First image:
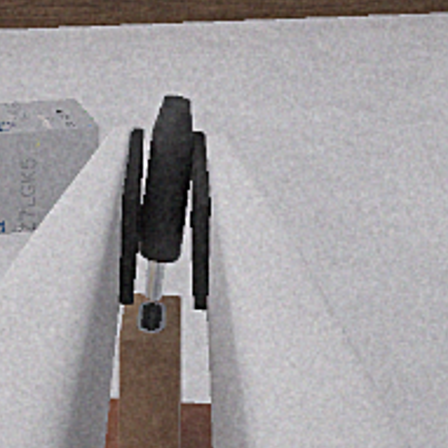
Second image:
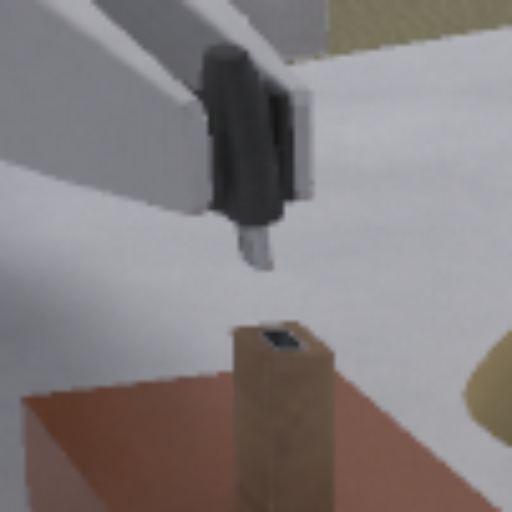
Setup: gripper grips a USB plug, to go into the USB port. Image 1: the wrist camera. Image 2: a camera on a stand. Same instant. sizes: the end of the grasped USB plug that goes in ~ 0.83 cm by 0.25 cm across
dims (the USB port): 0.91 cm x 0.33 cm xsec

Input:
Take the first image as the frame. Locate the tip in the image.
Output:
[153, 288]
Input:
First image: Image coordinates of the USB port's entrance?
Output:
[151, 316]
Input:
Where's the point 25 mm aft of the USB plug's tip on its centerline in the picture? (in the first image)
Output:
[174, 129]
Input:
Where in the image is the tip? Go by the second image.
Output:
[257, 263]
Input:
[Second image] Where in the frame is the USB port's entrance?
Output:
[282, 340]
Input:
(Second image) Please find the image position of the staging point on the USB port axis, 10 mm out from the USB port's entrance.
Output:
[281, 267]
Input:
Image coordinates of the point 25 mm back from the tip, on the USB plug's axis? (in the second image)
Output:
[231, 82]
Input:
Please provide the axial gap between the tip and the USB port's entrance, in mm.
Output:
8.5 mm
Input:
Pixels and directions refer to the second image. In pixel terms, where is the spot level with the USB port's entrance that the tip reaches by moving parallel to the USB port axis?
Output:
[258, 323]
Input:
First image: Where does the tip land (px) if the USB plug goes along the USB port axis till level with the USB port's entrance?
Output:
[153, 343]
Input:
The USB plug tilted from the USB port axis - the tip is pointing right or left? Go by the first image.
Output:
Left
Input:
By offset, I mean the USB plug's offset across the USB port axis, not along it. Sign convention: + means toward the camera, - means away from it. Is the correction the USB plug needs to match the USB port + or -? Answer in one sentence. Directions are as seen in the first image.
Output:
The correction is -.
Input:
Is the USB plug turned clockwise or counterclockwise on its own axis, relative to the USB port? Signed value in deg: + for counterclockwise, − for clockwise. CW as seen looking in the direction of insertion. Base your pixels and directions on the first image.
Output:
1
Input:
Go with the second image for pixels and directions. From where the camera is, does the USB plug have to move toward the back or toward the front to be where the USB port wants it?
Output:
front
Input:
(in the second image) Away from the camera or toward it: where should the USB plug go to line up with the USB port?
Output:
Toward it
